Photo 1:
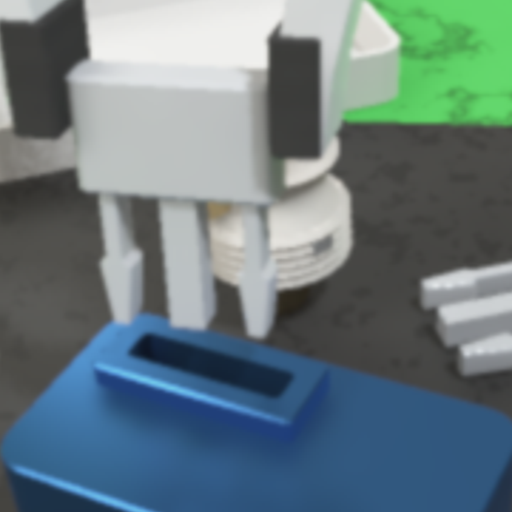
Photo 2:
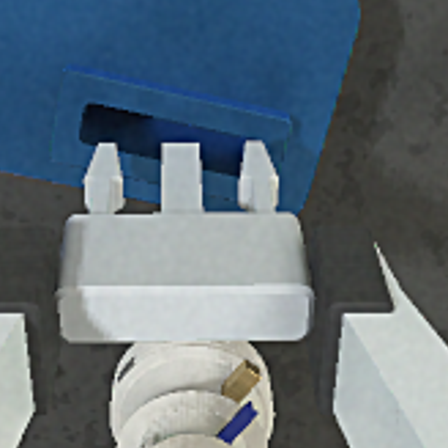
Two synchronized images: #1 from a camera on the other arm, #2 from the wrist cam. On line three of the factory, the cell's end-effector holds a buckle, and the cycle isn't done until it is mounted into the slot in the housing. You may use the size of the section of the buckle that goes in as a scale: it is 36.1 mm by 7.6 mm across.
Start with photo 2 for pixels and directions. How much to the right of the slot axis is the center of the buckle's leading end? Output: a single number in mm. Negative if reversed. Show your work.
Leading end at (180, 159), slot at (169, 141)
Gap along the axis ≈ 11.4 mm
Pushed straight in, it lands at (180, 142)
Its miss has a component of 11.3 px right
Scale that way ≈ 4.79 px/mm
Offset = 11.3 / 4.79 = 2.4 mm
So: 2.4
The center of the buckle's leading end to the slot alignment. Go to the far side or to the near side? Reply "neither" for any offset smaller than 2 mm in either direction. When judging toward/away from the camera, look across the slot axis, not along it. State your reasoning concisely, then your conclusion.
Photo 2: leading end at (180, 159), slot at (169, 141)
Photo 1: leading end at (193, 320), slot at (209, 364)
Let g be the gap along the axis, d the offset away from photo 2's camera, and s the offset to the right in photo 2
s ≈ 2.4 mm
In photo 2 it looks 3.4 mm out along the axis: 0.3 g + 0.95 d - 0.02 s = 3.4
In photo 1 it looks 9.3 mm out along the axis: 0.77 g + 0.59 d + 0.25 s = 9.3
Solving: g = 11.2 mm, d = 0.1 mm
So: neither
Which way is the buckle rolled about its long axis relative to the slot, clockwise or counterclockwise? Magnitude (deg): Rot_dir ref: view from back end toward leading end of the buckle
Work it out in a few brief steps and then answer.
Across its leading end, its midline runs from (98, 159) to (262, 158)
Matched to the slot, that would run from (99, 143) to (259, 175)
So it's rolled about 13° counterclockwise
So: Counterclockwise, 13 degrees
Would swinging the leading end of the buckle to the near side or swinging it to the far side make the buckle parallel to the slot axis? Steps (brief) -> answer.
If it were straight, the buckle would be seen about 18° from end-on
It's seen about 27° from end-on
Its back end leans 27 - 18 = 9° to the far side, so its leading end points to the near side
So: Far side
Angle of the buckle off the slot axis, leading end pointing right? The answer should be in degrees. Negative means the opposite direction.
-1
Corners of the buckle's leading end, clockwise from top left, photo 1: (126, 305), (273, 319), (264, 337), (113, 322)
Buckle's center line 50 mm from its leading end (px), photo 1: (174, 83)
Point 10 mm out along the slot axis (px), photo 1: (204, 327)
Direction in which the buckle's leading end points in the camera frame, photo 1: [0.03, 0.83, 0.56]
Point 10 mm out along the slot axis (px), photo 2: (168, 156)
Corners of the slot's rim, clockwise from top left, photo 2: (84, 100), (262, 140), (251, 180), (77, 142)
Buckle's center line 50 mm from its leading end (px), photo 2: (184, 309)
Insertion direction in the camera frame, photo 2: [0.00, -0.44, 0.90]
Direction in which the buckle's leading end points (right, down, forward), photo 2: [-0.02, -0.57, 0.82]
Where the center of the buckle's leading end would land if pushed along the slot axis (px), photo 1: (199, 362)
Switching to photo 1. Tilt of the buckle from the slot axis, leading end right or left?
Left
